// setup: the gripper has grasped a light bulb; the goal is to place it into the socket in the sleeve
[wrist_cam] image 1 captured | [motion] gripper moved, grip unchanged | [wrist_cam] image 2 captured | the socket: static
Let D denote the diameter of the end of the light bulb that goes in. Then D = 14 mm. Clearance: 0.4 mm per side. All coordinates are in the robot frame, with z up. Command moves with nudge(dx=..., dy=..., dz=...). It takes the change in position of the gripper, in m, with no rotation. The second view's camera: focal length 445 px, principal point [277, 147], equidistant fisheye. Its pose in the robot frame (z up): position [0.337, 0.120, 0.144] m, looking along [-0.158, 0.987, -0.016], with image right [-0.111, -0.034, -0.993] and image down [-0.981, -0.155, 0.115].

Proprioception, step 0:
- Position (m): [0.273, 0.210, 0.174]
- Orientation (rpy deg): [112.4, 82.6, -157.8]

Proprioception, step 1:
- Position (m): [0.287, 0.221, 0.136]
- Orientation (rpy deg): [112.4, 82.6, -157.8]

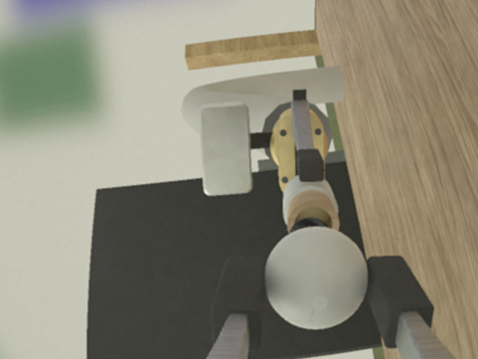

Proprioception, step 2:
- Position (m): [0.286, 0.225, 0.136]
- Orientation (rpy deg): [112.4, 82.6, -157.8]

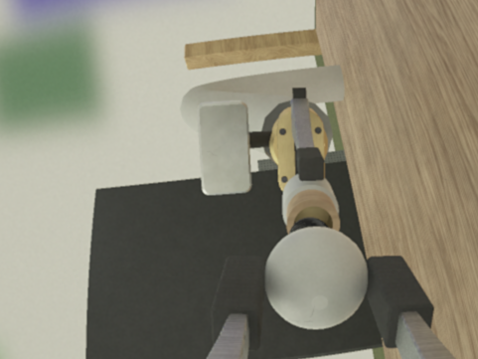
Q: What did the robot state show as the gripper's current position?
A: [0.286, 0.225, 0.136]
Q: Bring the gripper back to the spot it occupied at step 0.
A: nudge(dx=-0.013, dy=-0.015, dz=0.038)
